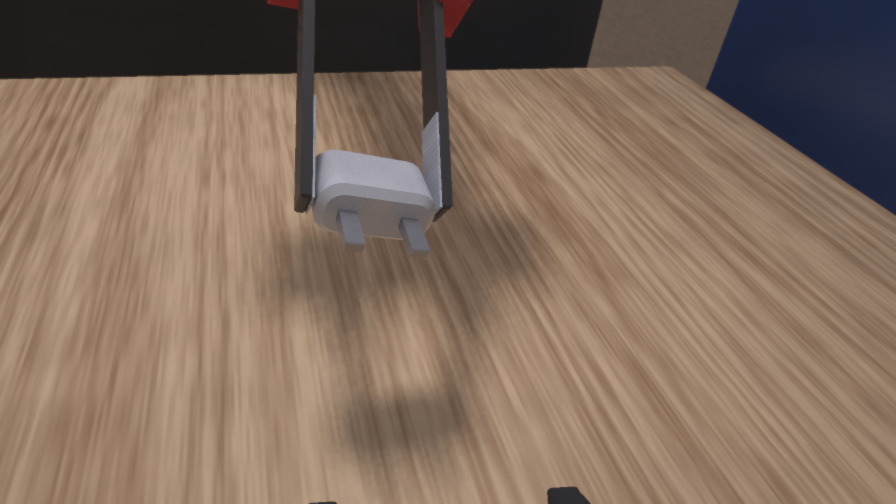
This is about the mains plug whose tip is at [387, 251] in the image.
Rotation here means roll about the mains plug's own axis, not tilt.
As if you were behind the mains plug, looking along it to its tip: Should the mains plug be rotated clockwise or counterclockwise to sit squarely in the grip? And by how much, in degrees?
5 degrees clockwise
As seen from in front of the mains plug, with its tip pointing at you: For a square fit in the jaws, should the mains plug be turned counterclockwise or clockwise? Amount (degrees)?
5 degrees counterclockwise
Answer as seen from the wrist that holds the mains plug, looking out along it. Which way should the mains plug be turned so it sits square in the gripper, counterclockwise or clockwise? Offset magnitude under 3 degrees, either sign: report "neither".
Clockwise
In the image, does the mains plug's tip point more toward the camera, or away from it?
Toward
